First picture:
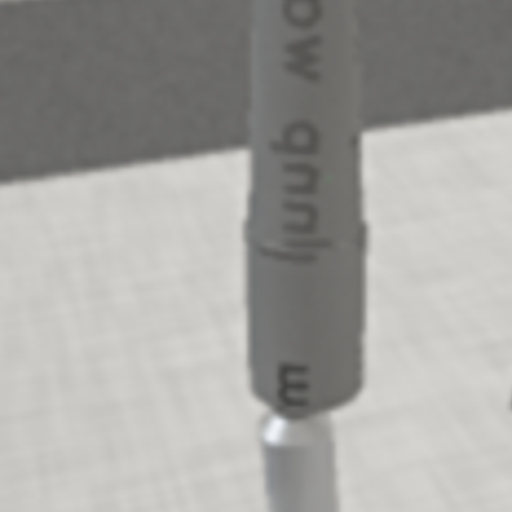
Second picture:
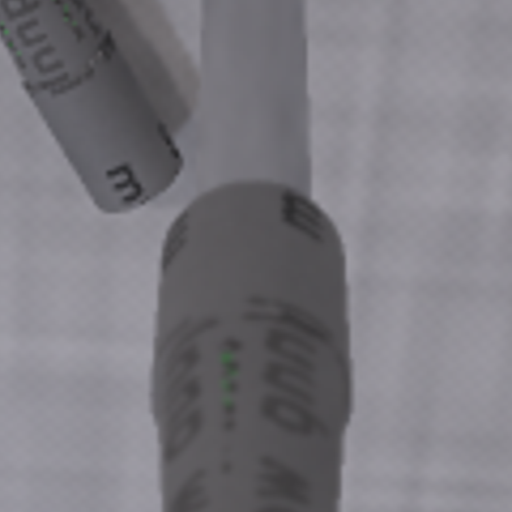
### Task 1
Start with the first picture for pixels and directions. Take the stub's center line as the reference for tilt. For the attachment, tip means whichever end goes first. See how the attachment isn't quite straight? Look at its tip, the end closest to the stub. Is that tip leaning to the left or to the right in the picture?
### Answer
Left
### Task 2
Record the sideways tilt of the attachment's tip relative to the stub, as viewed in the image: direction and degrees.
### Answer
Left, 4°
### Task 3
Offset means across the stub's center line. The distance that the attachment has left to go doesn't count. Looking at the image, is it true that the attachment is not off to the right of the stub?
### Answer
No
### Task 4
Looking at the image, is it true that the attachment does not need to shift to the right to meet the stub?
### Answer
Yes
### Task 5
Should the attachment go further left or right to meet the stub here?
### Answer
left
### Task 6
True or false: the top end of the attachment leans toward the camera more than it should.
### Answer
False
